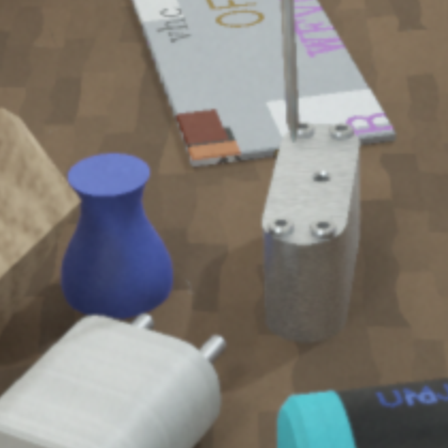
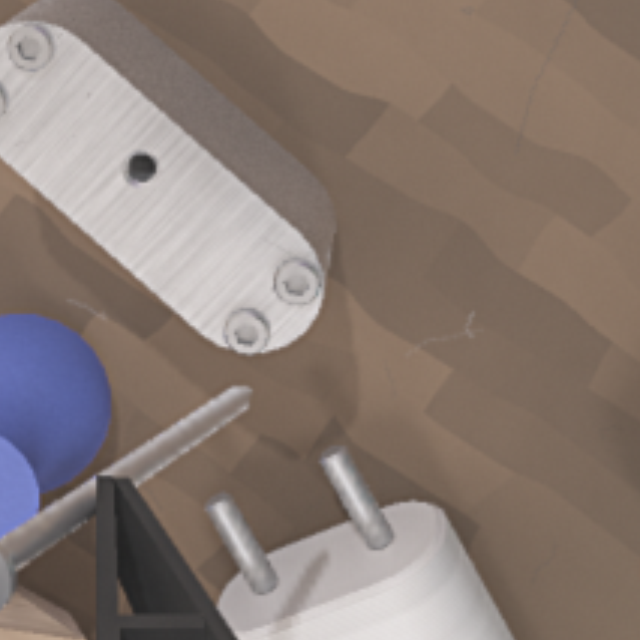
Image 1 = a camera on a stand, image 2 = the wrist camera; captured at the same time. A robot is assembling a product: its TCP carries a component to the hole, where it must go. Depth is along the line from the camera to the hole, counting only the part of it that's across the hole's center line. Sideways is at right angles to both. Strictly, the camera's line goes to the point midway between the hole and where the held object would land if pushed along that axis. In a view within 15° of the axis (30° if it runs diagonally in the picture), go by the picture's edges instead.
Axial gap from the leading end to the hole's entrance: 24.0 mm
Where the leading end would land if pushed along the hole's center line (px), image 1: (295, 232)

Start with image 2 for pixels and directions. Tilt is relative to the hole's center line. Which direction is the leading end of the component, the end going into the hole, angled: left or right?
right

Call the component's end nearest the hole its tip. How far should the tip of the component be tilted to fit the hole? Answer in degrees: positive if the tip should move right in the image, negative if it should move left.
-17°

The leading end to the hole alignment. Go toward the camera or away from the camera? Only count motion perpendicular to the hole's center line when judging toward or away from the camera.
Toward

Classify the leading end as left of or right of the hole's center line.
Right

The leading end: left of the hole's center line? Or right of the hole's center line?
Right
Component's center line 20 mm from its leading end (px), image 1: (289, 54)

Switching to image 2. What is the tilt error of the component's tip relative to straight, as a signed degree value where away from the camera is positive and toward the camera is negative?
+2°

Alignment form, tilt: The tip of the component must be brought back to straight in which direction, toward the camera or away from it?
The tip must be brought back 2° toward the camera.
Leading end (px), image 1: (293, 142)
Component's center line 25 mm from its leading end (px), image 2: (164, 448)
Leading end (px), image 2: (250, 390)
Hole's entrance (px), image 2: (140, 169)
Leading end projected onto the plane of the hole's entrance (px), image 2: (270, 316)
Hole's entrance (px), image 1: (321, 176)
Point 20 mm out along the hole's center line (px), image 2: (111, 214)
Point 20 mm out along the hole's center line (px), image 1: (320, 104)
